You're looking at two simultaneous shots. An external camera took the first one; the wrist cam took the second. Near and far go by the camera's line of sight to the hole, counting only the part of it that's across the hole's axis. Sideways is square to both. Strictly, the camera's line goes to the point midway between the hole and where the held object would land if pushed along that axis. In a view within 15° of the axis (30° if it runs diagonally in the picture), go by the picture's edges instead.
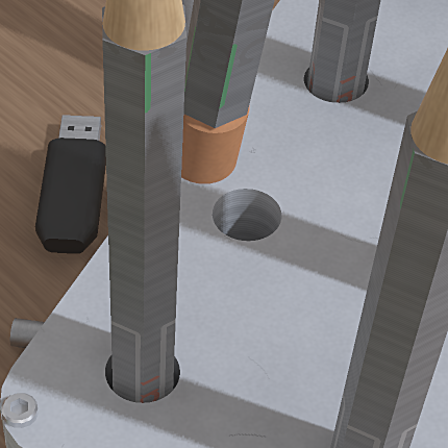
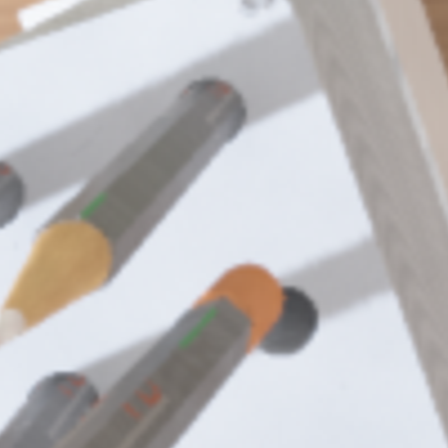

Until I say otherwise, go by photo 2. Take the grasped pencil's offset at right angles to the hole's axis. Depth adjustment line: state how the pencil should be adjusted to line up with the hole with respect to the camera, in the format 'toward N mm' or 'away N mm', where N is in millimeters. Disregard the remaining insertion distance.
away 11 mm
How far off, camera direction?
11 mm too close to the camera.
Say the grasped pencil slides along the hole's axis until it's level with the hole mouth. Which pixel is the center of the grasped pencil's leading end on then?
(278, 244)
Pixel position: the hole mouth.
(282, 321)
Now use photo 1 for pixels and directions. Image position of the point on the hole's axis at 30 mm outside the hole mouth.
(260, 78)
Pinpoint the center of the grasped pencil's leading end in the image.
(200, 159)
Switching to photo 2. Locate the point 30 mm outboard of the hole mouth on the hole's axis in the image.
(243, 404)
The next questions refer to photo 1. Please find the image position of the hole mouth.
(246, 214)
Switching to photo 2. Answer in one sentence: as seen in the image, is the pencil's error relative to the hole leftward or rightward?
Its error is leftward.
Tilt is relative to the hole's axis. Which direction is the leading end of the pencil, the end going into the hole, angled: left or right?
right
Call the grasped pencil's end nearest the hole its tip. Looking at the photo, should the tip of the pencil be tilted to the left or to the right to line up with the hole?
To the left.
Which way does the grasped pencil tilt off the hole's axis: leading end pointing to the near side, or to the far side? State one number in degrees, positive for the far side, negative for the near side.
-4
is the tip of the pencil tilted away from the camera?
no
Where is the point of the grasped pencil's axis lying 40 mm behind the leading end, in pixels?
(136, 424)
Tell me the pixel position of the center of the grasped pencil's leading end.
(249, 296)
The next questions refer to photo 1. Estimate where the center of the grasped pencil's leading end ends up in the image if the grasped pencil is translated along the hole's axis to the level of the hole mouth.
(195, 256)
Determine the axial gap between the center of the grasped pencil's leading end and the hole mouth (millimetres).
22 mm
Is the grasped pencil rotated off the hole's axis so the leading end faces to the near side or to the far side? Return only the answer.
far side
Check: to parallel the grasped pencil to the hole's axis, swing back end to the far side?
yes
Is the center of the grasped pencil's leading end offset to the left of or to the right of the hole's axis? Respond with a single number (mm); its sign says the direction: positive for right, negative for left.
-8
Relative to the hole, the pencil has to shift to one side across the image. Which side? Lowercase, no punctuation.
right
